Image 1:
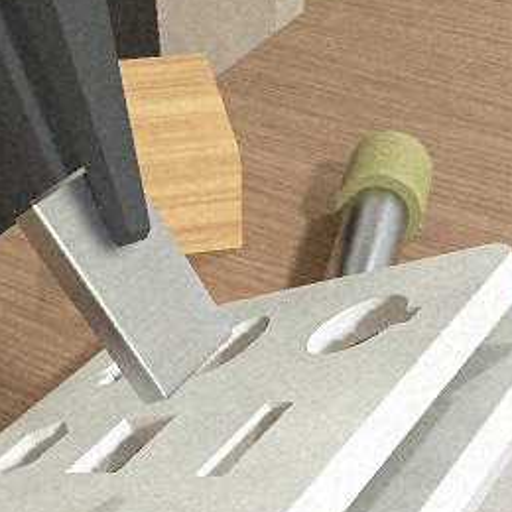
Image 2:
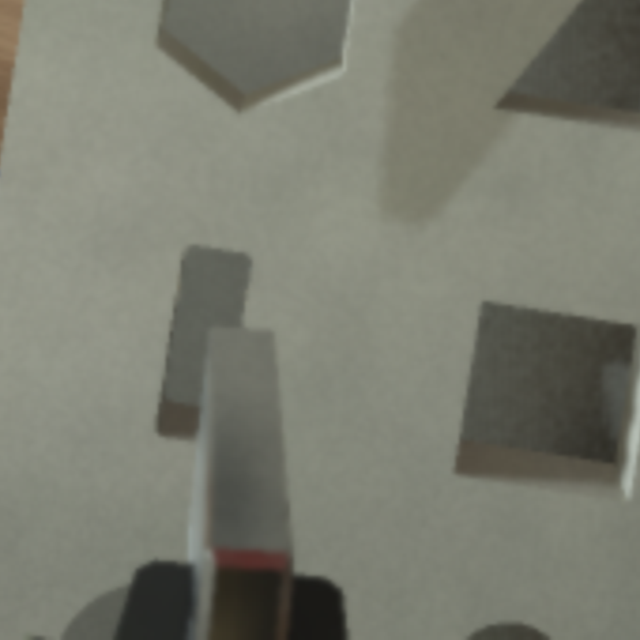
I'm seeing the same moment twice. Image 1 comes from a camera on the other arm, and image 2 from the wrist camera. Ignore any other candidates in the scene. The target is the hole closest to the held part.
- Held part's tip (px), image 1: [191, 369]
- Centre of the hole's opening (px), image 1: [245, 438]
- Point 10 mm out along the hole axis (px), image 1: [215, 386]
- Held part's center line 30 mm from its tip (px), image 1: [79, 202]
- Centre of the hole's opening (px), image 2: [203, 345]
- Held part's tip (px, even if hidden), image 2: [232, 426]
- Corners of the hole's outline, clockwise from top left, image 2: [184, 243], [253, 254], [223, 446], [153, 435]
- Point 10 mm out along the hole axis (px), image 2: [193, 396]
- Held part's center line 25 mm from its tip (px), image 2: [234, 609]
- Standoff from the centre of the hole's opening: 13.3 mm
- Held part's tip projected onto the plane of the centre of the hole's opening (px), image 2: [241, 355]
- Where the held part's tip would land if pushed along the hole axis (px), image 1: [231, 437]

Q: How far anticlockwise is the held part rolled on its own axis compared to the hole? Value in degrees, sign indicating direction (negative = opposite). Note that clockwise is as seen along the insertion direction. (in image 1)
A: +3

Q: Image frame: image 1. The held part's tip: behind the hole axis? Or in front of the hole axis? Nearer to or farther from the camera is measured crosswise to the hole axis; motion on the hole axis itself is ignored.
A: Behind

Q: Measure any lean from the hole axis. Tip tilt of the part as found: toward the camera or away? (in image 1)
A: As found, the tip is tilted 3° toward the camera.

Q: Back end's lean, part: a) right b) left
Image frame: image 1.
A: b

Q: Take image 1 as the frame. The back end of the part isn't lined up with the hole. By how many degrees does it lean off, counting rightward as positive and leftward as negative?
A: -3°

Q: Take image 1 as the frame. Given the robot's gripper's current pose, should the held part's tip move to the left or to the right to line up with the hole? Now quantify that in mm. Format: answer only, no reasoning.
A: Right, 1.9 mm

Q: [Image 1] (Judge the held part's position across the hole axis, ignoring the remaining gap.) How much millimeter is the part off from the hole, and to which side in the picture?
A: 1.9 mm to the left
